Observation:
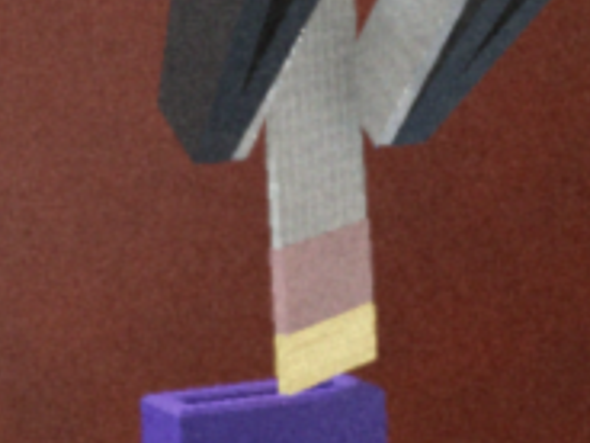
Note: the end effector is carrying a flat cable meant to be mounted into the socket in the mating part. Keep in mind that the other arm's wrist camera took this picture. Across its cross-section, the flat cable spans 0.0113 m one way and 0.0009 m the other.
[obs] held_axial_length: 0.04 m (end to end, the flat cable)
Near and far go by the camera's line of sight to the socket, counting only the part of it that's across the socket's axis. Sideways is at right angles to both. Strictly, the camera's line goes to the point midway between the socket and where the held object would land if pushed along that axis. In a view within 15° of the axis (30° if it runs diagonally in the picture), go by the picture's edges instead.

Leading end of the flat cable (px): [328, 374]
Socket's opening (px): [262, 390]
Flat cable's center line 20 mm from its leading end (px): [312, 88]
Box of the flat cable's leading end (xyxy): [279, 355, 375, 394]
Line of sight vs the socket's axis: 76°
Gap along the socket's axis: 1 mm
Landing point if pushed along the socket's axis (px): [328, 390]
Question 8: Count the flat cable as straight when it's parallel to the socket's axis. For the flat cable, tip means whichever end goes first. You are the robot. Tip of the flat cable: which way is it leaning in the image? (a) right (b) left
a
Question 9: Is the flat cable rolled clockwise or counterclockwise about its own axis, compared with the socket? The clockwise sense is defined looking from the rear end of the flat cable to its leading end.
Counterclockwise
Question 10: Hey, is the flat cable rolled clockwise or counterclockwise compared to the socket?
Counterclockwise
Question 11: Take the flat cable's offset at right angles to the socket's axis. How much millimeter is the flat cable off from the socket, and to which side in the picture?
4 mm to the right
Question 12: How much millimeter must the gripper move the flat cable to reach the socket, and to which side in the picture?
4 mm to the left
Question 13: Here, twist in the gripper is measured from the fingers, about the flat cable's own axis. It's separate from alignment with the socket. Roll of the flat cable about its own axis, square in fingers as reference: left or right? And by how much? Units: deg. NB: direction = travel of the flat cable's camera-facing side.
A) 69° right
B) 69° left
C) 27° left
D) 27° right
D
